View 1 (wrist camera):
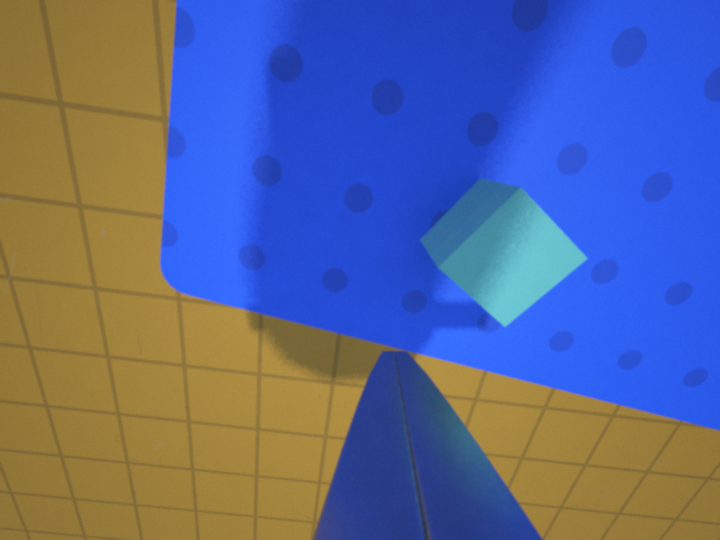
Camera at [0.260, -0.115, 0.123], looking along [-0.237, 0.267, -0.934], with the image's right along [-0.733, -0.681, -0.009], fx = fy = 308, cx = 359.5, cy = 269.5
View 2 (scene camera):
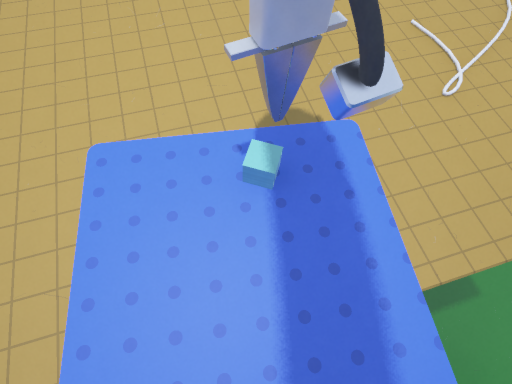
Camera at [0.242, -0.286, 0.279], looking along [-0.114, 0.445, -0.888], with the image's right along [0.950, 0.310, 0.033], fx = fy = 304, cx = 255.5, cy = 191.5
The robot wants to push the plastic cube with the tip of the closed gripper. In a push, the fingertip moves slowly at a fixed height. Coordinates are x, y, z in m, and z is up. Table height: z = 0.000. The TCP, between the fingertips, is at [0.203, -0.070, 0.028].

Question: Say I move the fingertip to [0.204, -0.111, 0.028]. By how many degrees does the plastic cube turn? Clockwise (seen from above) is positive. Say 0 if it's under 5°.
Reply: 0

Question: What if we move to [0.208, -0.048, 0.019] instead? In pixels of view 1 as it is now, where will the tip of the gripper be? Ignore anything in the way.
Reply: [344, 372]
